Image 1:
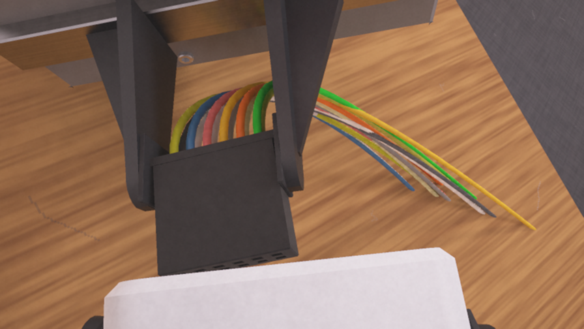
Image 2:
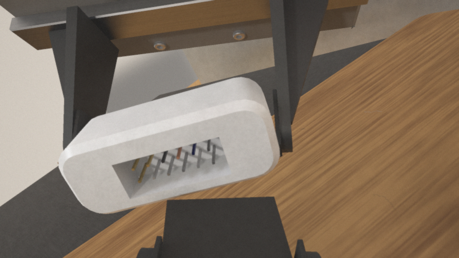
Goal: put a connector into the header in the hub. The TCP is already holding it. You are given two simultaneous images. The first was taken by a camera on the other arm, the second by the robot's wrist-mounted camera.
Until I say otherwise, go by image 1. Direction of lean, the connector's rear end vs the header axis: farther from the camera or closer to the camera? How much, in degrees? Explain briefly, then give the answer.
Leading end at (231, 265)
20 mm back along its center line: (221, 179)
If it were straight, that would be at (225, 176)
The difference has a component of 2.4 px farther from the camera
At about 1.21 px/mm, that's 2.4 / 1.21 = 2.0 mm
Its rear end leans asin(2.0 / 20) = 6° that way, so its leading end points closer to the camera
Final answer: farther, 6°
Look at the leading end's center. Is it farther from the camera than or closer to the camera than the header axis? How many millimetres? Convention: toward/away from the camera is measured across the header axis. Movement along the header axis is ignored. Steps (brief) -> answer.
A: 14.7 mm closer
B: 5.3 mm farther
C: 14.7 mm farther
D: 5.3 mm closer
Image 1: leading end at (231, 265), header at (281, 267)
Image 2: leading end at (220, 212), header at (172, 169)
Let g be the gap along the axis, d the offset away from image 1's camera, and s the offset to the right in image 1
s ≈ -9.6 mm
In image 1 it looks 1.6 mm out along the axis: 1.0 g - 0.05 d = 1.6
In image 2 it looks 8.3 mm out along the axis: 0.57 g + 0.72 d + 0.38 s = 8.3
Solving: g = 2.3 mm, d = 14.7 mm
Final answer: C
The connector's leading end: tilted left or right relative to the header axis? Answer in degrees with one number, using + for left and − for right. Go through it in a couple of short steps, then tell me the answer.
Leading end at (231, 265)
20 mm back along its center line: (221, 179)
If it were straight, that would be at (225, 176)
The difference has a component of 4.5 px left
At about 4.37 px/mm, that's 4.5 / 4.37 = 1.0 mm
Its rear end leans asin(1.0 / 20) = 3° that way, so its leading end points right
Final answer: -3
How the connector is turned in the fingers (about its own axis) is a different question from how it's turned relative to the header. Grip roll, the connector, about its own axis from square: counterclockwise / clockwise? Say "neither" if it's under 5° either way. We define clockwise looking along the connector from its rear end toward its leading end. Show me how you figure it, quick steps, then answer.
Across its leading end, its midline runs from (169, 278) to (295, 252)
Square in the fingers, that would run from (169, 278) to (295, 252)
So it's rolled about 0°
Final answer: neither
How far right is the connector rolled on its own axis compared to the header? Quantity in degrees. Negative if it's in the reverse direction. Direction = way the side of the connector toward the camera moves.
-18
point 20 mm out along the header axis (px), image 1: (270, 162)
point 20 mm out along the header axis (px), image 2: (158, 225)
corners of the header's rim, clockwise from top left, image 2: (111, 165), (219, 136), (231, 174), (130, 199)
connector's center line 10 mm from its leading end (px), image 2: (223, 242)
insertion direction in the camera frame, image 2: [-0.02, -0.45, 0.89]
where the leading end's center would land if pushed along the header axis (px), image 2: (220, 206)
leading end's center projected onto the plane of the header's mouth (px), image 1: (232, 276)
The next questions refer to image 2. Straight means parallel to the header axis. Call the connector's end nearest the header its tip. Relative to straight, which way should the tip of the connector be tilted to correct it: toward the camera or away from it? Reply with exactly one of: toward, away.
away
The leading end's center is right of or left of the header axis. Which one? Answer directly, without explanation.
right
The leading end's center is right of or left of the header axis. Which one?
right
